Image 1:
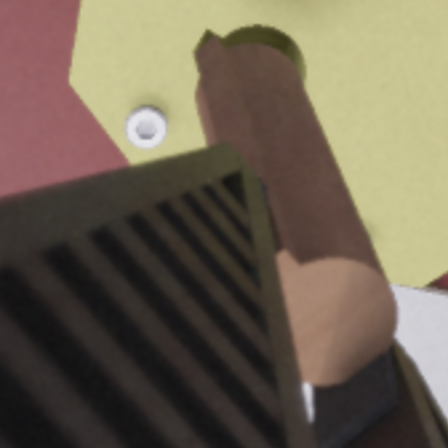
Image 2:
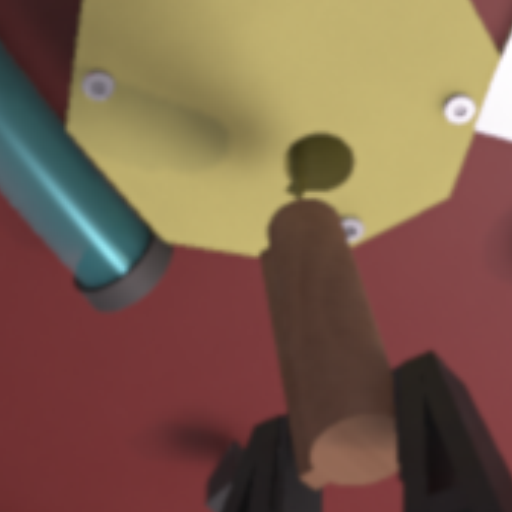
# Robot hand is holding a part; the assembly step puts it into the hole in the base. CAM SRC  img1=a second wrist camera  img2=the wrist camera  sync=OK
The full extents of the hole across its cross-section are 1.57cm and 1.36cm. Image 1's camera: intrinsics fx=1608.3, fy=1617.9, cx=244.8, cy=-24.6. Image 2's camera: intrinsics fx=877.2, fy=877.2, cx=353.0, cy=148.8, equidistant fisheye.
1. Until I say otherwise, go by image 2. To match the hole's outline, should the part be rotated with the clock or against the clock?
against
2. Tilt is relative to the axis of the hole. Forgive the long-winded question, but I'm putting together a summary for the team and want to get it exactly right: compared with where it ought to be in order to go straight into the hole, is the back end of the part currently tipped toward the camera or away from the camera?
Toward
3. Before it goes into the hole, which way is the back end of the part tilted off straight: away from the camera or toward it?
The back end is tilted 4° toward the camera.
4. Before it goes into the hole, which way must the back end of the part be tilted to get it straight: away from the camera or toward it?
The back end must be tilted 4° away from the camera.
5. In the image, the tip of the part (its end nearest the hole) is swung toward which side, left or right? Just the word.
left
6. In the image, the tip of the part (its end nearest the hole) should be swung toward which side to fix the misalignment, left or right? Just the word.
right
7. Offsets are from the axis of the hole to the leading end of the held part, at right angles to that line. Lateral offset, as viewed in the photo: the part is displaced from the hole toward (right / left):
Left
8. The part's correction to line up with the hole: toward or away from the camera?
Toward
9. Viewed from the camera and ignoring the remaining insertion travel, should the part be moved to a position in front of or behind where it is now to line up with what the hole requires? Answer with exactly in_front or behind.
in_front
